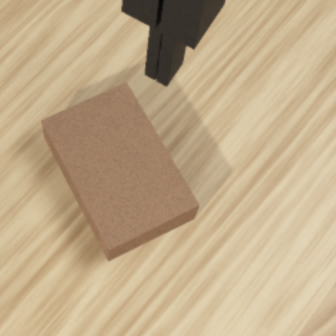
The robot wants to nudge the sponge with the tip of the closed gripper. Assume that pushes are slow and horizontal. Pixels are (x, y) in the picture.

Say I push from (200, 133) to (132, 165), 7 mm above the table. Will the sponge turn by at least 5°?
No.
